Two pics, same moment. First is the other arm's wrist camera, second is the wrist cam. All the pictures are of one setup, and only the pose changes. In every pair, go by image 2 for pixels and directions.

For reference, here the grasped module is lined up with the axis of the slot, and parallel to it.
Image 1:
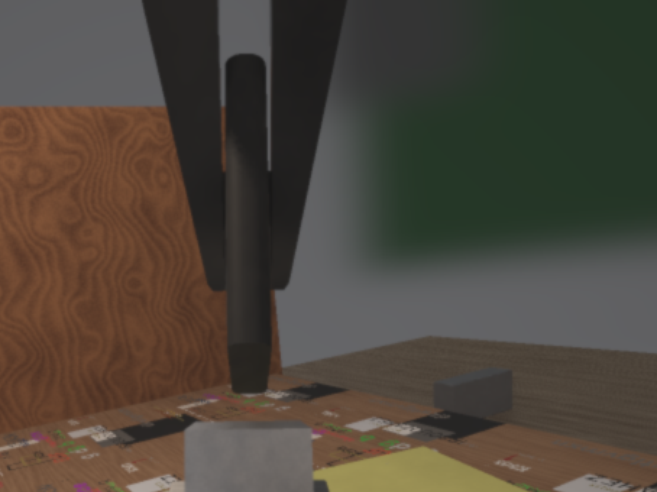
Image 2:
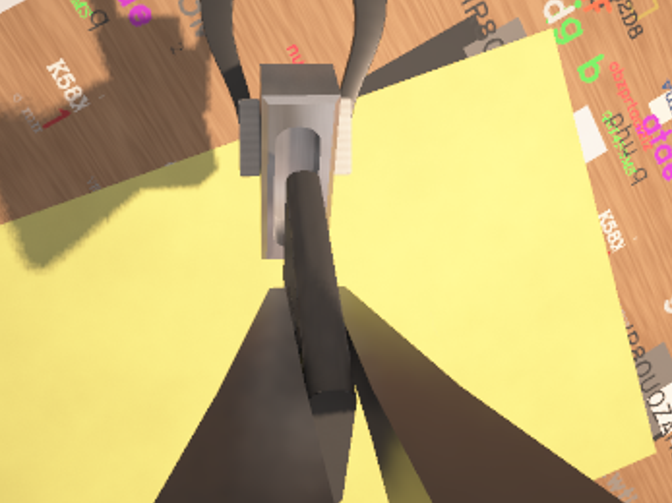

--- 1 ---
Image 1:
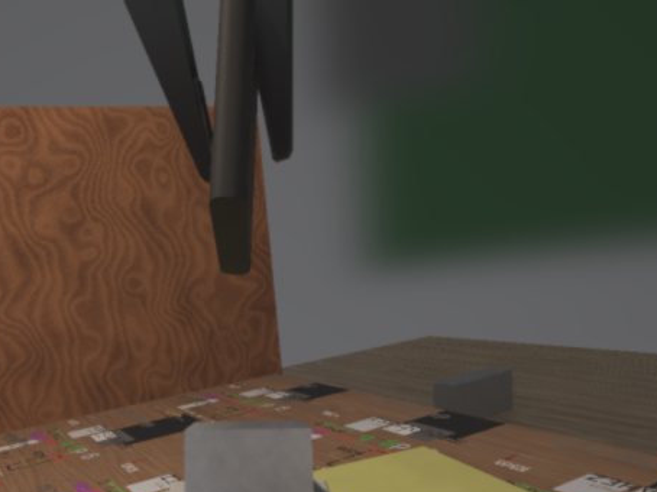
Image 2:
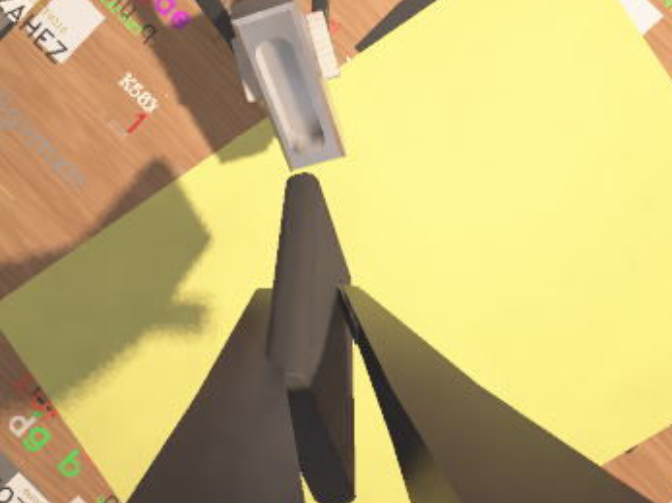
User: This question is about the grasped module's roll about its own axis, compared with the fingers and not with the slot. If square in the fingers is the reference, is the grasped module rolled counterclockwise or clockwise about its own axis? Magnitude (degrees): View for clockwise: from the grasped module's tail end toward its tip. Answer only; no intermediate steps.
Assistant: counterclockwise, 18°

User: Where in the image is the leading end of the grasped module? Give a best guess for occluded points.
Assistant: (320, 233)

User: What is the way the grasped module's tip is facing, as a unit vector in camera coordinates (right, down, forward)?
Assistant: [0.08, -0.52, 0.85]

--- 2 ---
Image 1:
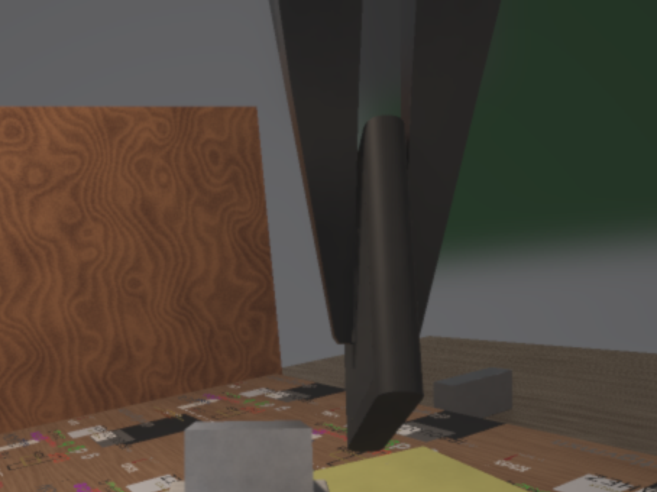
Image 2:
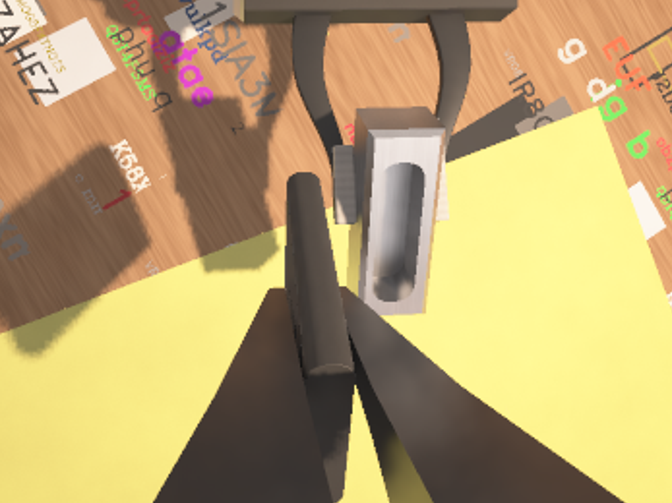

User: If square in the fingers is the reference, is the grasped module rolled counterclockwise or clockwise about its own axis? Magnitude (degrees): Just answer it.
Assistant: 0°

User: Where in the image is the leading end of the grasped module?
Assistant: (301, 235)

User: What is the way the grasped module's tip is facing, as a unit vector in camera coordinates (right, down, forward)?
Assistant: [-0.05, -0.49, 0.87]

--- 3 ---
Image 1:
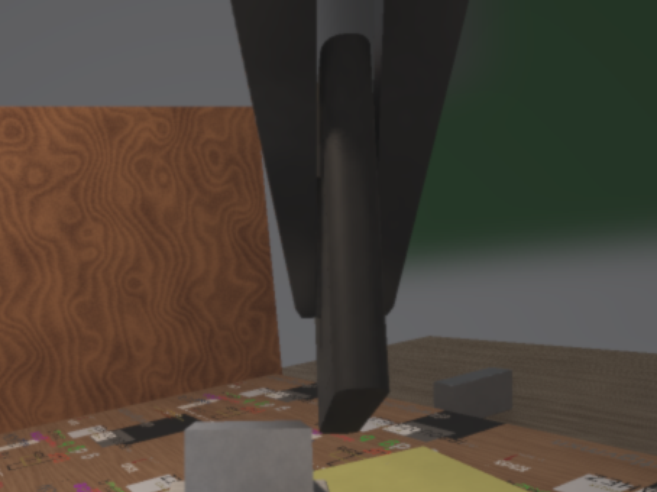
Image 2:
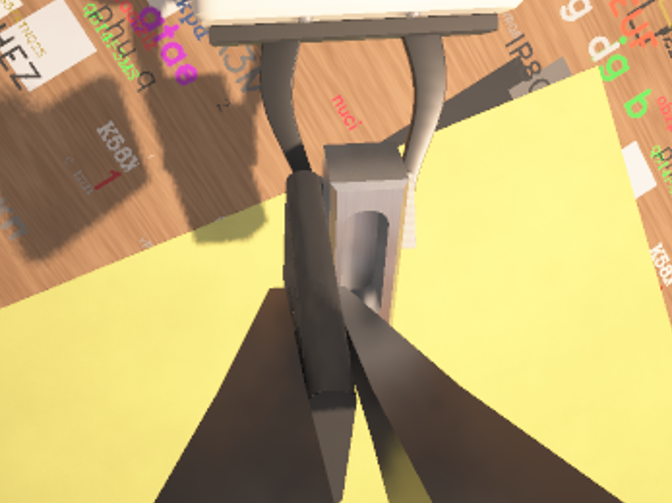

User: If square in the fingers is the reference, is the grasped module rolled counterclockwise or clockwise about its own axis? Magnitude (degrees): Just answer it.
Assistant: 0°

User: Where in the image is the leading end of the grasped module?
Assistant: (300, 230)

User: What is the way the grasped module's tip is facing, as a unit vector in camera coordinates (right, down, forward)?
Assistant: [-0.06, -0.57, 0.82]

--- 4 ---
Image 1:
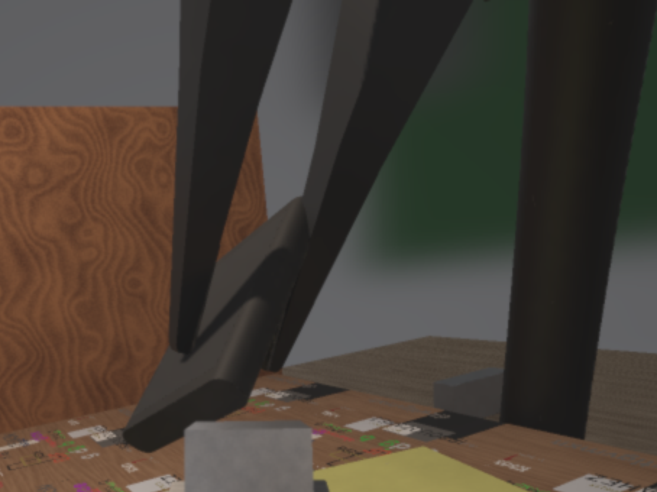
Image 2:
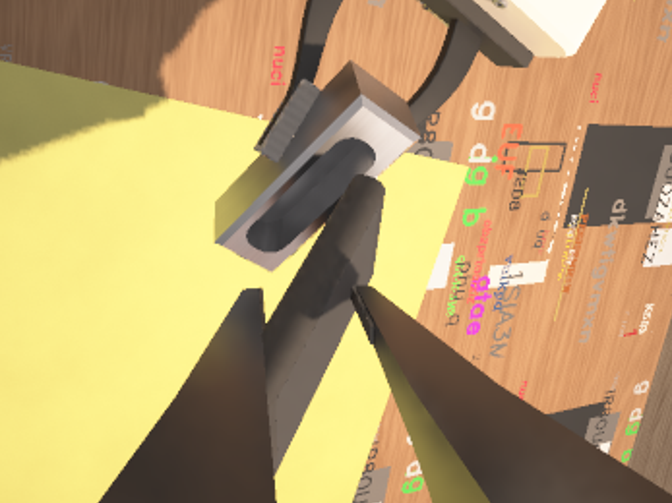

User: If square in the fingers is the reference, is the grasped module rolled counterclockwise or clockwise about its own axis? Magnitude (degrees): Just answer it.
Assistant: counterclockwise, 3°

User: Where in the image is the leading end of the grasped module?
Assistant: (363, 229)

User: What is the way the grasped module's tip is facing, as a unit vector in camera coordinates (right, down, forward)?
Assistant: [0.45, -0.61, 0.65]

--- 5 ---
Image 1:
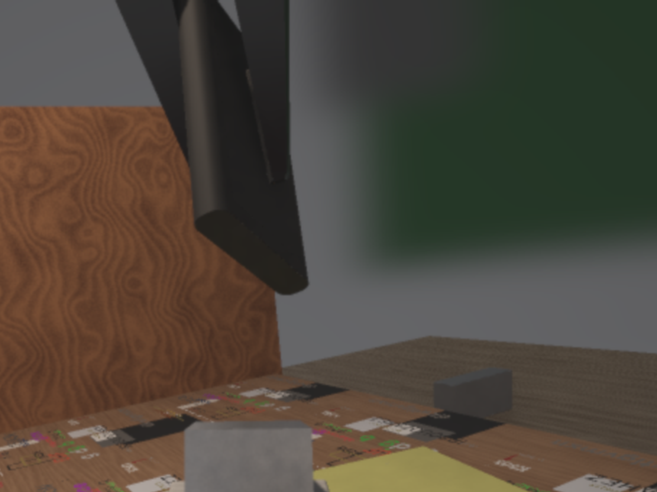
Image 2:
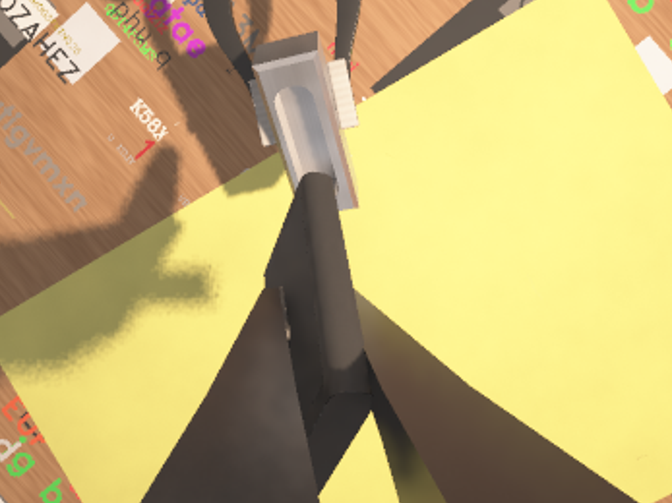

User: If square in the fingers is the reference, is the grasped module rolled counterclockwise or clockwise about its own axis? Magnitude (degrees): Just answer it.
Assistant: clockwise, 15°

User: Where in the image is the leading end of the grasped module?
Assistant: (296, 230)

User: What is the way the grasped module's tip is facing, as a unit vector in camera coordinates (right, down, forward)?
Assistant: [-0.06, -0.57, 0.82]
